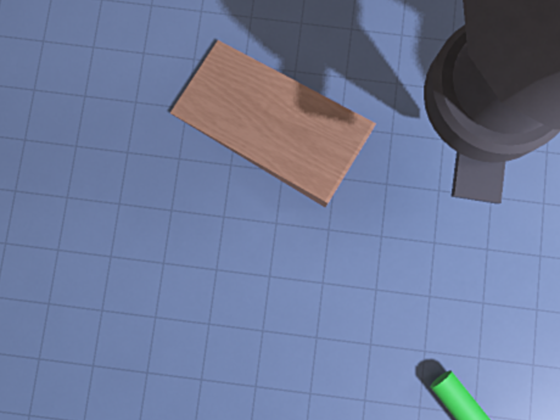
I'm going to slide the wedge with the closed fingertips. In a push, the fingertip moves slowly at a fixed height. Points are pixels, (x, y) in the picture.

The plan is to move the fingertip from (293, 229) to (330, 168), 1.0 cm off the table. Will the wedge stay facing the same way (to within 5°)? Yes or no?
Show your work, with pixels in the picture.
In the picture, it goes mostly up.
The center of mass is at (291, 132).
The push's line passes right of the center of mass.
Pushing up, right of the center of mass, turns it counterclockwise.
Answer: No
